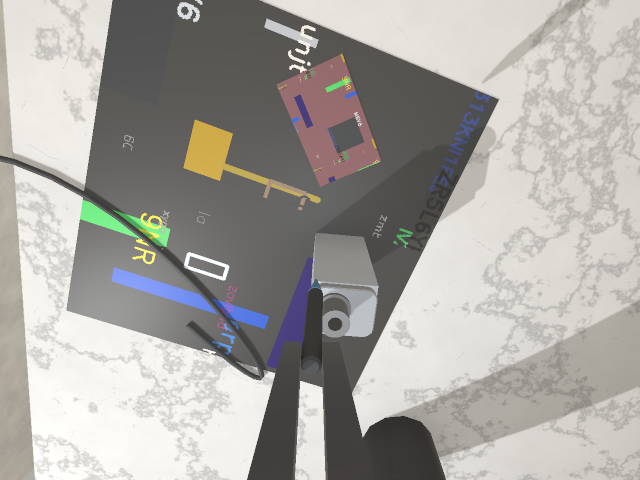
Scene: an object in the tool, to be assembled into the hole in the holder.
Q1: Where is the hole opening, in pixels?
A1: [335, 324]
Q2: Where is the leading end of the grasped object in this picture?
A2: [316, 280]
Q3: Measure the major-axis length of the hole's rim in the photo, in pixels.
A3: 15 px
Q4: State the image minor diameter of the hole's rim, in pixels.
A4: 13 px
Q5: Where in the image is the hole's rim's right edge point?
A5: [342, 324]
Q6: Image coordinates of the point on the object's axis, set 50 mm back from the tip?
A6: [313, 329]
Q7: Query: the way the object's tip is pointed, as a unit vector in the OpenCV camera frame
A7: [0.02, -0.31, 0.95]
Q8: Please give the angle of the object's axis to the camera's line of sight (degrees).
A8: 24°
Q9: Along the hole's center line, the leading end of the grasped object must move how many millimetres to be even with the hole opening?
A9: 7.5 mm
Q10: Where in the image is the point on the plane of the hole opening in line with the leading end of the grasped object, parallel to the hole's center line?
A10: [316, 275]
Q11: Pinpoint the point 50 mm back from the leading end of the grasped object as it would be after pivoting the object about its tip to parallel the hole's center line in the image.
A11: [315, 325]
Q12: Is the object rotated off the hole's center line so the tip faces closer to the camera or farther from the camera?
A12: Closer
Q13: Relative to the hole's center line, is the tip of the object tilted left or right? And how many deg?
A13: Right, 1°
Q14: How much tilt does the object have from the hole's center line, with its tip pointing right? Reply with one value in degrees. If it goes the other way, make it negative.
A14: 1
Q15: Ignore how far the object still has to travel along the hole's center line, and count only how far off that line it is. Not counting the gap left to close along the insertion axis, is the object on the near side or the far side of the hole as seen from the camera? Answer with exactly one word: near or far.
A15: near
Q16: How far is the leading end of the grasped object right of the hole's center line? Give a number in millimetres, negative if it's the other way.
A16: -9.7
